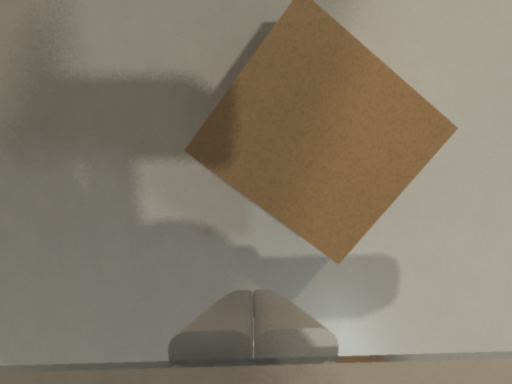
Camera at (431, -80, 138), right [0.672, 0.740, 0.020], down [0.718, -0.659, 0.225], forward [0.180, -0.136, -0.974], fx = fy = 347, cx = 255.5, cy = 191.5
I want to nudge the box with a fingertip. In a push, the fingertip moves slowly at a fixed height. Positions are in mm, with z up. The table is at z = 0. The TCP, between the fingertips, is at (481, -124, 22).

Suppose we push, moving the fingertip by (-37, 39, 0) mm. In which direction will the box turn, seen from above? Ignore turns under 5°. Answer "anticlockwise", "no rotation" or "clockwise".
clockwise

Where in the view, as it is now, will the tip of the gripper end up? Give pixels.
(263, 151)
